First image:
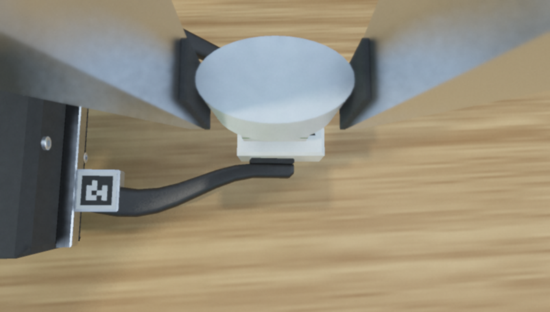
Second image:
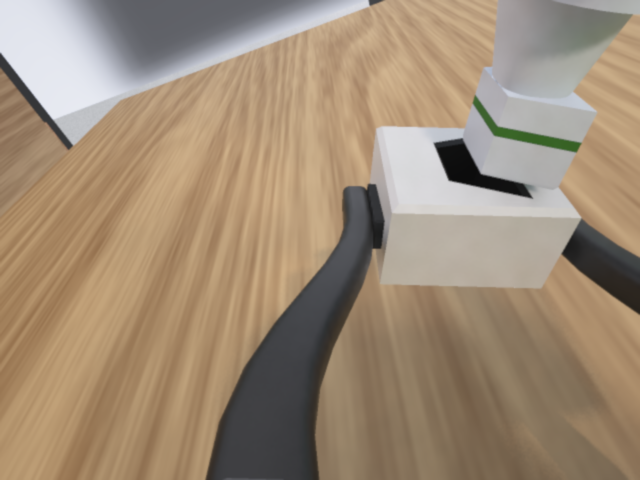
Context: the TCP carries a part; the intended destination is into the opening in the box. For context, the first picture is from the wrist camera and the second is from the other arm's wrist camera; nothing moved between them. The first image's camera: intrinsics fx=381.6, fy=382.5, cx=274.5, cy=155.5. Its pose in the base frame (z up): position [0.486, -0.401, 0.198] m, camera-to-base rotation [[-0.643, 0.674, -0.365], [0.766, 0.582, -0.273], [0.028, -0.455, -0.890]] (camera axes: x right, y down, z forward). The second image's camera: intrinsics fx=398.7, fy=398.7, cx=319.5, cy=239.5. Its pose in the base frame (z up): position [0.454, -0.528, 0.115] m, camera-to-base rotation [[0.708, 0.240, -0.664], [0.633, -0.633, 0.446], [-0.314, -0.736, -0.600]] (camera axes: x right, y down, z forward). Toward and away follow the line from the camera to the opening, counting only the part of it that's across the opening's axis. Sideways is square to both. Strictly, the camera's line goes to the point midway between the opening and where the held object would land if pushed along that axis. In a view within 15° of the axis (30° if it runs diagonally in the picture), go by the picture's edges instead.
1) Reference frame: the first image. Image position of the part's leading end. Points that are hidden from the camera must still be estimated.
(274, 125)
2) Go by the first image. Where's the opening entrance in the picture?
(281, 117)
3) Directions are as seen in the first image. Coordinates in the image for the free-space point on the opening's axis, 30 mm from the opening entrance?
(282, 96)
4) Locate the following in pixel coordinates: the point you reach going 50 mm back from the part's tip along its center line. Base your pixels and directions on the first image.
(274, 92)
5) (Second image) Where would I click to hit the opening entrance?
(474, 161)
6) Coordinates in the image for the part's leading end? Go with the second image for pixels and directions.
(500, 157)
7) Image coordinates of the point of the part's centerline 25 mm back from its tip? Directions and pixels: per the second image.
(549, 32)
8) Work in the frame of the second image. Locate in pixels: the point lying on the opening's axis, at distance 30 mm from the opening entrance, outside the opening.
(520, 14)
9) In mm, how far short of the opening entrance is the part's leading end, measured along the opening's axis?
2.7 mm
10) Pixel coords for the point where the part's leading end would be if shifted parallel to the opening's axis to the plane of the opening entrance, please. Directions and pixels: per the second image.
(496, 168)
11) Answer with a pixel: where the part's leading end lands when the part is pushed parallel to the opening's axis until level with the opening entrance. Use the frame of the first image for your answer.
(274, 126)
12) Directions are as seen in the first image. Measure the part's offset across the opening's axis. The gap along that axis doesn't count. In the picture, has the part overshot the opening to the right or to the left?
It has overshot to the left.
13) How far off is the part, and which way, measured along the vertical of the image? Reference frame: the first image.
4.2 mm toward the bottom
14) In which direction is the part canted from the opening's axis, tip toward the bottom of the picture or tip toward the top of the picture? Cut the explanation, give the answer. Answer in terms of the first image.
up
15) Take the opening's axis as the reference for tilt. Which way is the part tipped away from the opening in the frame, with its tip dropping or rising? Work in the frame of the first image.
rising
